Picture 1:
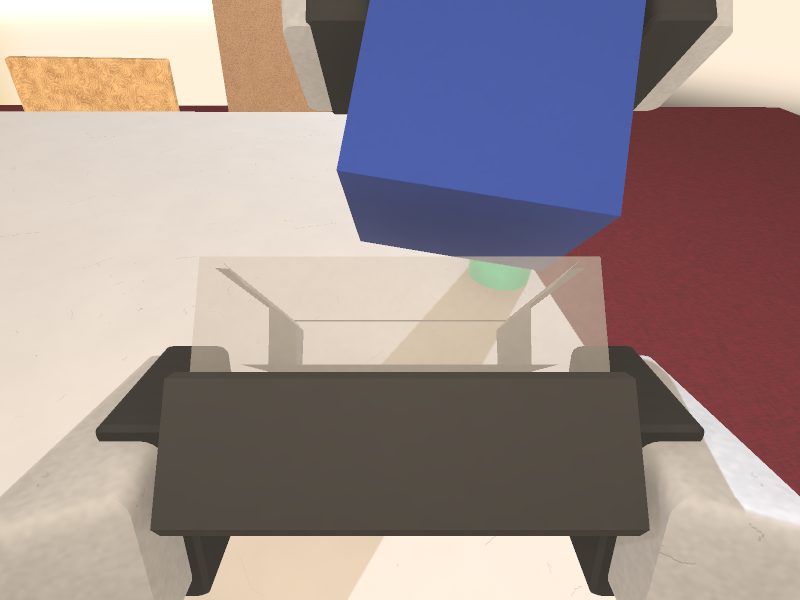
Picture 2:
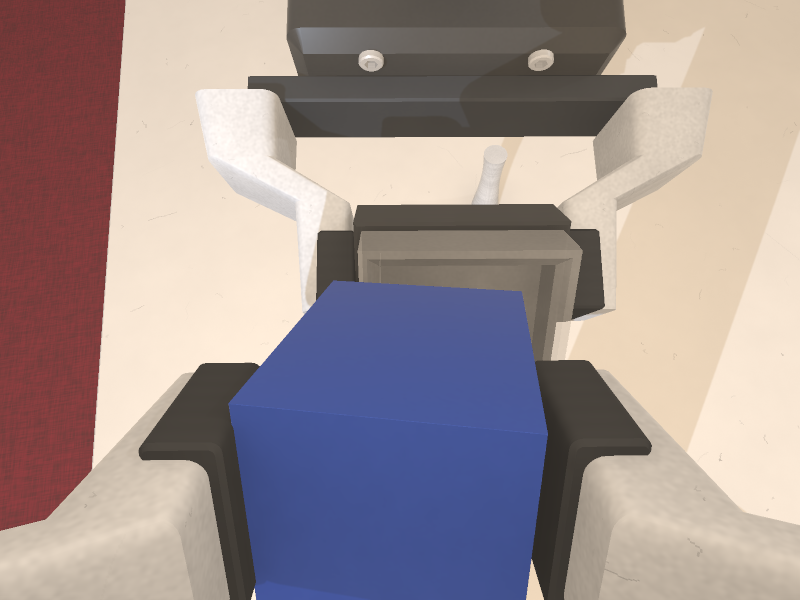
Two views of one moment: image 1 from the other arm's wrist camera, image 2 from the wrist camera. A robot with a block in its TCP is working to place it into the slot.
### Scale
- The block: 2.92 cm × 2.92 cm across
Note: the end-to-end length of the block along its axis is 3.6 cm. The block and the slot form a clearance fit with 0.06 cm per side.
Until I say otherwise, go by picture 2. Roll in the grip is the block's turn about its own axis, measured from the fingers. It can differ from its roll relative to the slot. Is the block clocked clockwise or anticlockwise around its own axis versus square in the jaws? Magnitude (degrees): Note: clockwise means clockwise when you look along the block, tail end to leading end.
0 degrees
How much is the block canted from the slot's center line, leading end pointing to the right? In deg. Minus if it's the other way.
+9
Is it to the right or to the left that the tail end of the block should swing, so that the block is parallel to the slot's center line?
Right
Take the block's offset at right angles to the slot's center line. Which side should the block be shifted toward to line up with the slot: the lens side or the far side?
the far side
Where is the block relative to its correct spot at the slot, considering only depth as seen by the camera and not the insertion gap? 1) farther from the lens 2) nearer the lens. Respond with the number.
2
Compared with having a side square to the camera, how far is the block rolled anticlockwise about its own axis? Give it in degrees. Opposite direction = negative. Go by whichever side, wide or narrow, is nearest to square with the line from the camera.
+11
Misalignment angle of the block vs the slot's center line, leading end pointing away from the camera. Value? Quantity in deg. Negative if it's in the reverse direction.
+6
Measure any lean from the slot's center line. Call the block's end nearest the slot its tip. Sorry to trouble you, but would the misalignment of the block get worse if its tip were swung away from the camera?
Yes
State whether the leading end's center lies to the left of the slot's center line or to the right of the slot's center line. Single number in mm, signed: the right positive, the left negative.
-7.6
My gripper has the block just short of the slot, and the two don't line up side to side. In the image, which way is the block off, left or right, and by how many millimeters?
Left, 7.6 mm
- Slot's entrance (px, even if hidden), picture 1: (399, 298)
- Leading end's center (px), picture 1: (461, 231)
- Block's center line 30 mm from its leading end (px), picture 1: (494, 23)
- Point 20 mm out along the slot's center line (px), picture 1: (399, 155)
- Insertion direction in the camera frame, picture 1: [0.00, 0.98, -0.20]
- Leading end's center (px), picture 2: (423, 368)
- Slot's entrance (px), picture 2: (464, 347)
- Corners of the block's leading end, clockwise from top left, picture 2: (333, 280), (521, 291), (506, 450), (340, 433)
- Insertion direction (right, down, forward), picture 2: [-0.01, -0.43, 0.90]
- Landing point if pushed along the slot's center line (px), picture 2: (420, 342)
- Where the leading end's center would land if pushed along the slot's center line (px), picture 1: (462, 296)
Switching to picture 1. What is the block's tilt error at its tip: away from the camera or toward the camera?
The tip is off by 4° away from the camera.
